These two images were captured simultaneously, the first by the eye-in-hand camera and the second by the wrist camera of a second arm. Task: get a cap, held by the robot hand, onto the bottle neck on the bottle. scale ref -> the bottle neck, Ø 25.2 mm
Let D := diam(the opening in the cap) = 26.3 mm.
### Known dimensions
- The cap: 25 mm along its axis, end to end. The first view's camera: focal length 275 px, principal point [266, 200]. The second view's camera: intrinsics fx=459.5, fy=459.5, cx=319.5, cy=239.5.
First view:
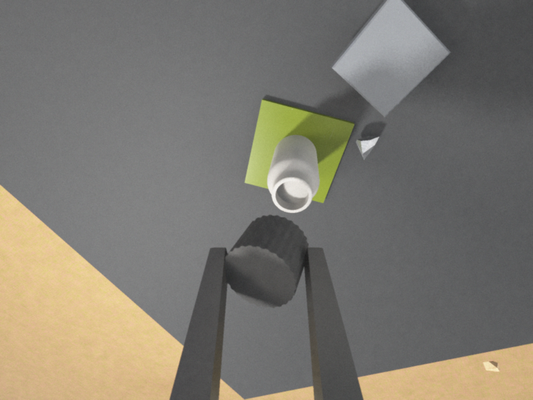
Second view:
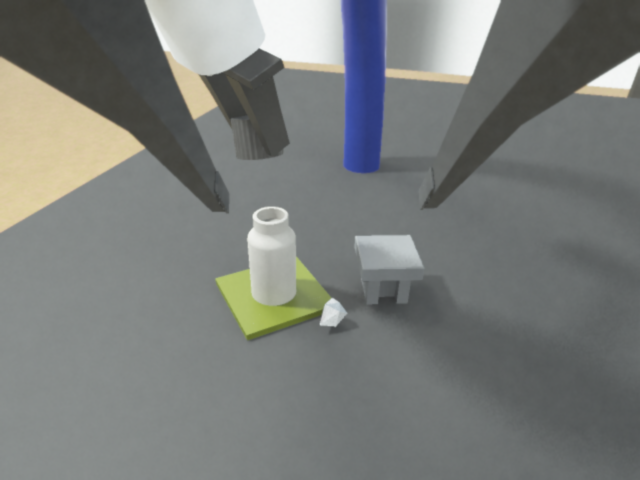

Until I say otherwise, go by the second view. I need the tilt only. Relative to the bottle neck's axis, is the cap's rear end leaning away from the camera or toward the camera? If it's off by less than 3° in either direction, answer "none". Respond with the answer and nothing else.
away
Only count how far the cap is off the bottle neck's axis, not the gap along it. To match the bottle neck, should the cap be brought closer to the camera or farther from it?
Closer
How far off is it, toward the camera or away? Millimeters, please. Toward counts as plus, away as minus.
-3.5 mm
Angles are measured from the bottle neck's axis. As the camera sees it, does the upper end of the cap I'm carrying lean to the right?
No
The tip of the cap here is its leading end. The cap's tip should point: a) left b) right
a
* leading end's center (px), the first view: [276, 243]
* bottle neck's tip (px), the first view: [291, 196]
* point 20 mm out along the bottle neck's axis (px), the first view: [290, 213]
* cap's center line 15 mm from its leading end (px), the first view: [266, 262]
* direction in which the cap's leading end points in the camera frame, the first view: [0.33, -0.43, 0.84]
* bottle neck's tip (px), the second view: [270, 215]
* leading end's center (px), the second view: [260, 155]
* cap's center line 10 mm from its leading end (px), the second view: [258, 140]
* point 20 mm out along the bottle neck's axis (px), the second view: [269, 189]
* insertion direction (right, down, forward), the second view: [-0.02, 0.84, 0.54]
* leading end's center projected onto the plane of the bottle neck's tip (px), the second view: [263, 212]
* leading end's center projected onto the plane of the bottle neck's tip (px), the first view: [282, 198]
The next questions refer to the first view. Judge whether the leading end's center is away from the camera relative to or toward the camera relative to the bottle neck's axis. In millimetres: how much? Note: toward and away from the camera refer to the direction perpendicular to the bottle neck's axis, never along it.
2.6 mm away
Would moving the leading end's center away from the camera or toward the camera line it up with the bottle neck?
toward
